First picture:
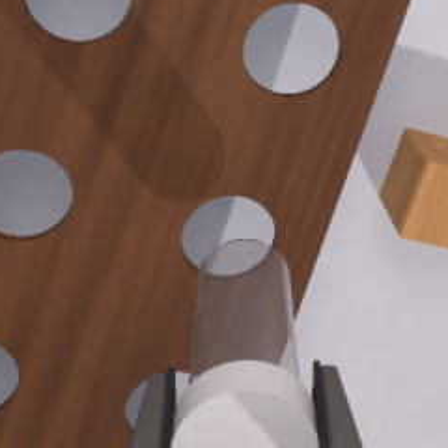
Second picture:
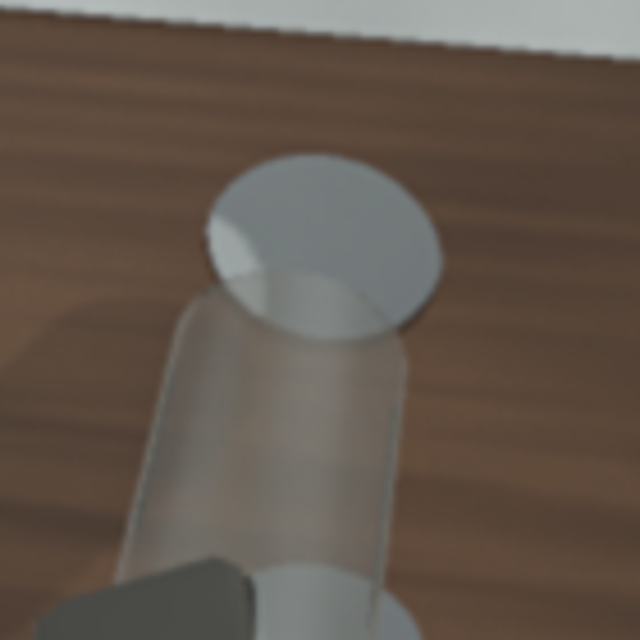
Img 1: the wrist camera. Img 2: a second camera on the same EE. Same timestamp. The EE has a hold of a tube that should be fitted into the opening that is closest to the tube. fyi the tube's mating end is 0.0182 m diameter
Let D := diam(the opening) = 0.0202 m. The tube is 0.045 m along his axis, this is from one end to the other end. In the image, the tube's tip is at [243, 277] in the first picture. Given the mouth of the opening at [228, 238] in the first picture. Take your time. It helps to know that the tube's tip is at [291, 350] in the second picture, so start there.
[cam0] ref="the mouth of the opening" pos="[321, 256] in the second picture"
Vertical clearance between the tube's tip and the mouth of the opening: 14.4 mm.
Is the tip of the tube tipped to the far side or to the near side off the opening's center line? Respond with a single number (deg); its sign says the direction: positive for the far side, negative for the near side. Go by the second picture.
-5
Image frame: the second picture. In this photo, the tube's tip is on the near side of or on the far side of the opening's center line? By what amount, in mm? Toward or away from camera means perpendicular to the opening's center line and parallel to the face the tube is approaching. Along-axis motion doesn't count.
1.6 mm to the near side
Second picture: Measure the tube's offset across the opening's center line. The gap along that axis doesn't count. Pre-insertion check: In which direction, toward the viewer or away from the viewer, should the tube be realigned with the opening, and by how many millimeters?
Away from the viewer, 1.6 mm
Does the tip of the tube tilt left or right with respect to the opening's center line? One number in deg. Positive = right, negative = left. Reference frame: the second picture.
-3
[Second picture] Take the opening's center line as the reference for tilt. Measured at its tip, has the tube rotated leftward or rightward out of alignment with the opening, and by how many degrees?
Leftward, 3°
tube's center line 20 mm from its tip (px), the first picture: [244, 342]
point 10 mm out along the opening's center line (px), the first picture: [233, 264]
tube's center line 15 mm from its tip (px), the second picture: [264, 500]
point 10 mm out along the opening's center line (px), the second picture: [304, 332]
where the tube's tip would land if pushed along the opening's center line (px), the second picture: [318, 240]
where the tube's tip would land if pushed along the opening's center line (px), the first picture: [236, 238]
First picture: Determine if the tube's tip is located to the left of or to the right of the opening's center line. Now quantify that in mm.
1.7 mm right
